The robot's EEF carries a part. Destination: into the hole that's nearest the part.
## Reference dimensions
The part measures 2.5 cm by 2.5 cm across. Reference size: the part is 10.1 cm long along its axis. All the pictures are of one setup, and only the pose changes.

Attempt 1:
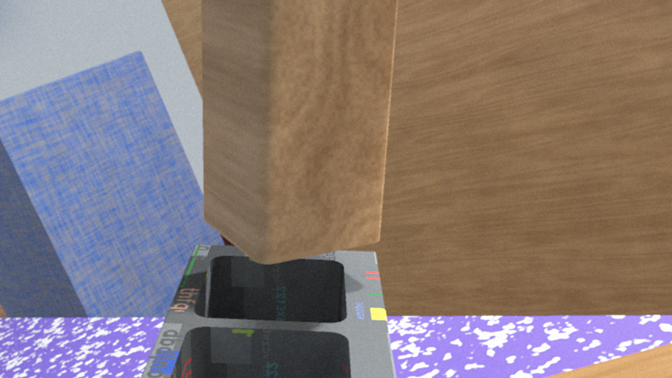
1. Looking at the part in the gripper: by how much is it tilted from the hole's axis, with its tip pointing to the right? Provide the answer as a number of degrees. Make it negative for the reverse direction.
0
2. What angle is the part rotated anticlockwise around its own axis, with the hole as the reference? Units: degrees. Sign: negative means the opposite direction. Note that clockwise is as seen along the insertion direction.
32
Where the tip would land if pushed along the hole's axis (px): (288,276)

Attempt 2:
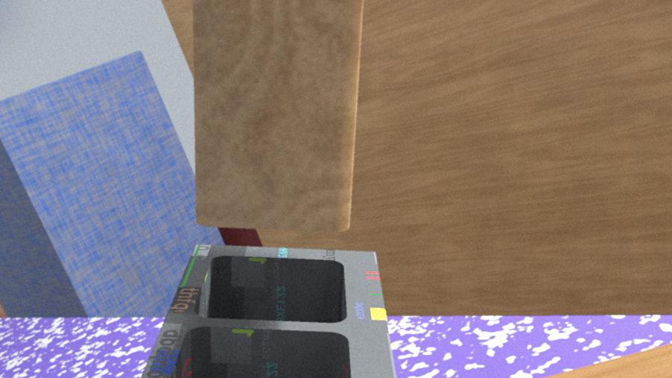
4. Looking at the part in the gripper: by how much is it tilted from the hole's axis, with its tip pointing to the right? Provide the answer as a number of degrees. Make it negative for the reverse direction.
0
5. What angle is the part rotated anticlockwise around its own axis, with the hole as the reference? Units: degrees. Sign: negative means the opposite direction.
0
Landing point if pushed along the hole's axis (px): (274,286)

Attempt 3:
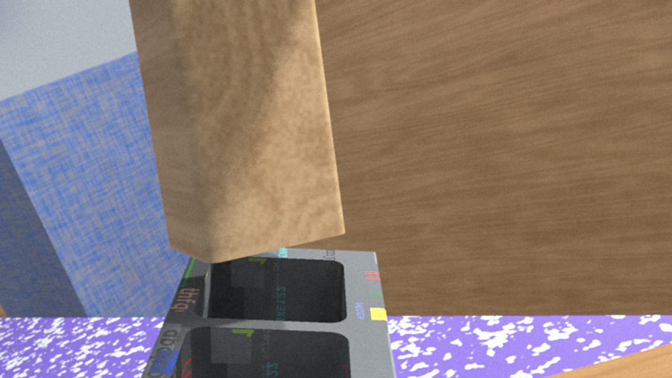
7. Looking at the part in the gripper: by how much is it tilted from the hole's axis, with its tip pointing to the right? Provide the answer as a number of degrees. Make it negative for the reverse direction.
9
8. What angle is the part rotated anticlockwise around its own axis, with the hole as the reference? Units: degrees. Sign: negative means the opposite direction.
27
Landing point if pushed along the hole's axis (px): (253,289)

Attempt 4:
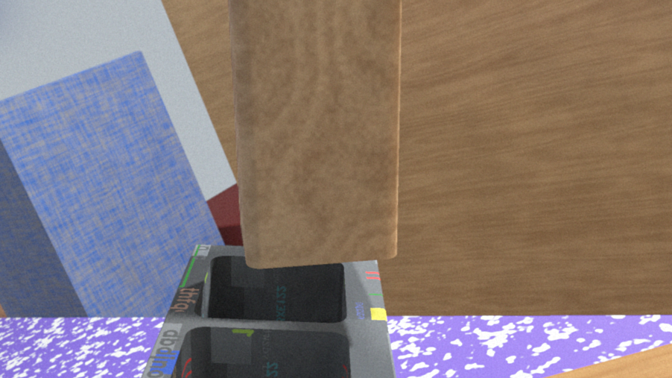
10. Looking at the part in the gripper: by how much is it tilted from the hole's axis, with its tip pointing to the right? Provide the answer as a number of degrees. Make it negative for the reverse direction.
3
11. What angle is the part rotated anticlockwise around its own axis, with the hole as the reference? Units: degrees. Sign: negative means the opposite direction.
9
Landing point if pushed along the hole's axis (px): (311,289)
